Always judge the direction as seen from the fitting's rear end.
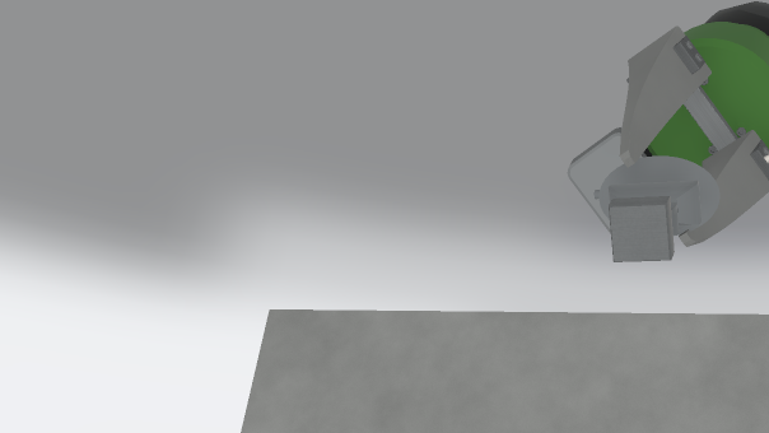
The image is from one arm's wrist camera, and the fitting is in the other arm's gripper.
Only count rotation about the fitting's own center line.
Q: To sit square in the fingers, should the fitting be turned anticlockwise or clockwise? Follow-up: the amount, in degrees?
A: clockwise, 31°

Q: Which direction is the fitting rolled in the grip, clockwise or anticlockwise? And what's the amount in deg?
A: anticlockwise, 31°
